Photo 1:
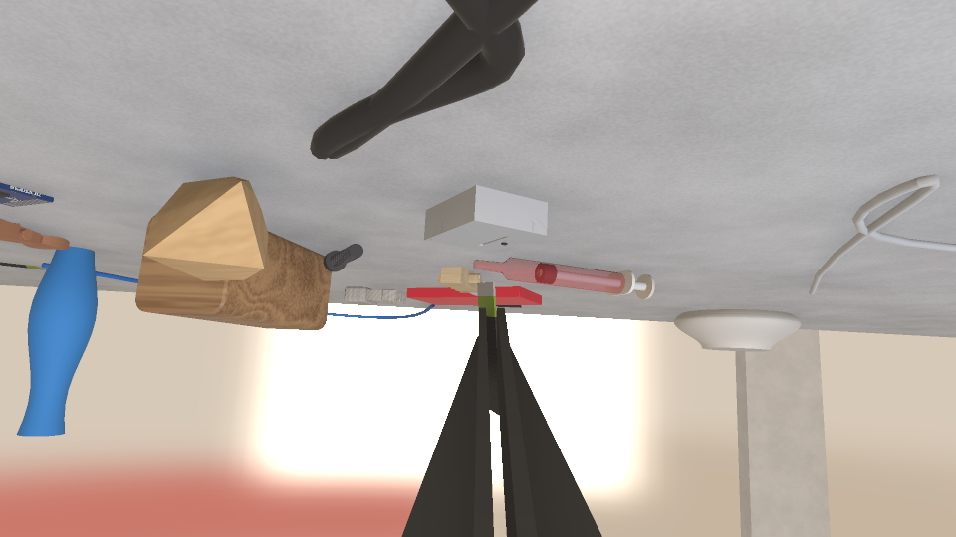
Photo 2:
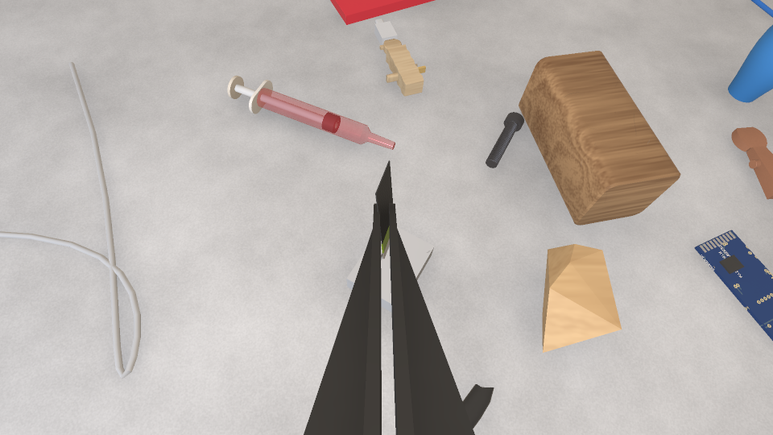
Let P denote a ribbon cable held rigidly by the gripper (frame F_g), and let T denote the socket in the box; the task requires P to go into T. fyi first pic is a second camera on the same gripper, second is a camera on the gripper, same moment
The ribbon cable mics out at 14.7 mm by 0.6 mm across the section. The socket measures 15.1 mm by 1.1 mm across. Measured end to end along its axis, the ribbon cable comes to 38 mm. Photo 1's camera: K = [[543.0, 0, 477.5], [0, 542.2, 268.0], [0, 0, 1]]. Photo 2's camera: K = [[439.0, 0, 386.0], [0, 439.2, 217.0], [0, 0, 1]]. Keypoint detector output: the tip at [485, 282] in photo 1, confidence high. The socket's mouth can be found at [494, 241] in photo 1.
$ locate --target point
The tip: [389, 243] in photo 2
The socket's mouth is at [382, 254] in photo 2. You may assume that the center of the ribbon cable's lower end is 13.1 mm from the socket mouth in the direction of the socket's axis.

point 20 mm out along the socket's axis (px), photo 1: [491, 306]
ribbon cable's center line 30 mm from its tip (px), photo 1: [490, 383]
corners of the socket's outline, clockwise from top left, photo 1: [479, 244], [506, 236], [509, 236], [482, 245]
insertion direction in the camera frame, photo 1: [0.05, -0.98, 0.18]
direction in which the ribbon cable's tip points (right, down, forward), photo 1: [-0.05, -1.00, 0.03]
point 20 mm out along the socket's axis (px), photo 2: [384, 232]
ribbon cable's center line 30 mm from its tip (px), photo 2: [384, 192]
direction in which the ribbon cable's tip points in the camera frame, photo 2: [0.06, 0.61, 0.79]
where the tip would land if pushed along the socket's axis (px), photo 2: [387, 257]
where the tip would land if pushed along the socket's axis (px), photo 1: [487, 239]
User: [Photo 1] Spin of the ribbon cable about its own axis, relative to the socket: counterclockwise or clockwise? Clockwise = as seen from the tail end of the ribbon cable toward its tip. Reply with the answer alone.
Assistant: counterclockwise
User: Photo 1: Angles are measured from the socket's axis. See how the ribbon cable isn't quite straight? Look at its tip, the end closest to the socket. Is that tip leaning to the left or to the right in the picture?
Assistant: Left
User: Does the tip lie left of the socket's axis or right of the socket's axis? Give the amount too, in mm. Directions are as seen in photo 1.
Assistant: left, 2.0 mm
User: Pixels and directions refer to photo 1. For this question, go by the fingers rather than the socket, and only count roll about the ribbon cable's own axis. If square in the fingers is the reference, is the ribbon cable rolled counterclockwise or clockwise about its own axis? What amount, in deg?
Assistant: clockwise, 18°
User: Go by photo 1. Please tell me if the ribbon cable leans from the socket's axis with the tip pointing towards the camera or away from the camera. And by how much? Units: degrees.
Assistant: towards, 8°
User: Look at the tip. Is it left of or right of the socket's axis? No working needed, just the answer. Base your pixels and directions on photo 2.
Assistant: right
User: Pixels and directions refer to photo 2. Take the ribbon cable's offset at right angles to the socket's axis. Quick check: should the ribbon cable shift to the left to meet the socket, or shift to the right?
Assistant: It should shift to the left.
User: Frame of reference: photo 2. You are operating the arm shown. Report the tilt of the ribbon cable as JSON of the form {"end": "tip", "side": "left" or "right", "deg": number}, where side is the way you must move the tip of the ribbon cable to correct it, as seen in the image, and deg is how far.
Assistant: {"end": "tip", "side": "left", "deg": 7}
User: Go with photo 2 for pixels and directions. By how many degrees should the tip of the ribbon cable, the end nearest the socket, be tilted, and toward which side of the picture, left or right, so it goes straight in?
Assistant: 7° to the left
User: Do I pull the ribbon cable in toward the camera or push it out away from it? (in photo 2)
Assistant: Push it out away from the camera, 0.8 mm.
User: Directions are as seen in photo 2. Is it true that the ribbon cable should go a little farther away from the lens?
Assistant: Yes
